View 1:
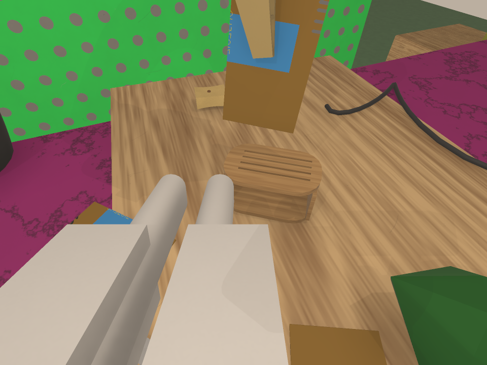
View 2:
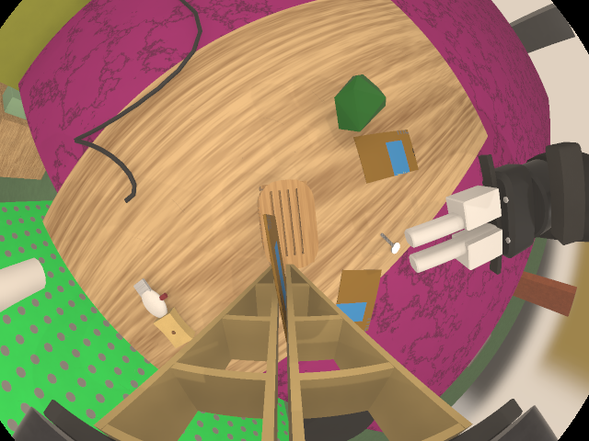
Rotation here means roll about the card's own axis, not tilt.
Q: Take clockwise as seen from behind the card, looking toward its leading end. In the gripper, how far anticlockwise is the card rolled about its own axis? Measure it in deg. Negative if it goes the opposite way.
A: 10

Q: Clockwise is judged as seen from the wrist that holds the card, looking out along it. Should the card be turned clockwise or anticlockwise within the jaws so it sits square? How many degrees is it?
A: 10 degrees clockwise

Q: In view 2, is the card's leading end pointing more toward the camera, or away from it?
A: away
